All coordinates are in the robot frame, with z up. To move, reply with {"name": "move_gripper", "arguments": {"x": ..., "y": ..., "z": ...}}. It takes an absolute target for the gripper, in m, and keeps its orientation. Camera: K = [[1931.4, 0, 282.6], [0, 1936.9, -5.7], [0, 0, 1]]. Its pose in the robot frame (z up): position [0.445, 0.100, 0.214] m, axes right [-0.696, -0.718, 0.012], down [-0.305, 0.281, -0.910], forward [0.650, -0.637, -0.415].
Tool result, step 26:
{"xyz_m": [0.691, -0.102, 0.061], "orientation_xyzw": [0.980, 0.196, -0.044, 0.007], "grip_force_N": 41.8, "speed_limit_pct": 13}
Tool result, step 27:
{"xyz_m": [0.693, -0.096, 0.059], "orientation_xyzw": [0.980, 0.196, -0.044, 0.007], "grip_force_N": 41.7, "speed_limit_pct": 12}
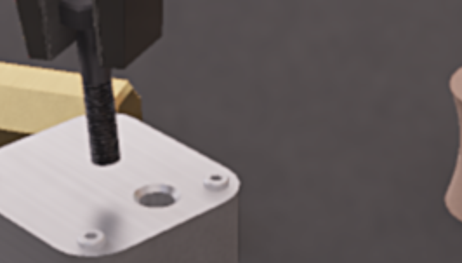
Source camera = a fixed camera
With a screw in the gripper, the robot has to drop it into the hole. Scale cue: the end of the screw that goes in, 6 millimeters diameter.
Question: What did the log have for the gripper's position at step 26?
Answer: [0.691, -0.102, 0.061]

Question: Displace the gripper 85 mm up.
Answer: {"name": "move_gripper", "arguments": {"x": 0.693, "y": -0.096, "z": 0.144}}

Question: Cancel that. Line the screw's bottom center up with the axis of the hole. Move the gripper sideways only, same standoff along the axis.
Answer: {"name": "move_gripper", "arguments": {"x": 0.684, "y": -0.101, "z": 0.059}}
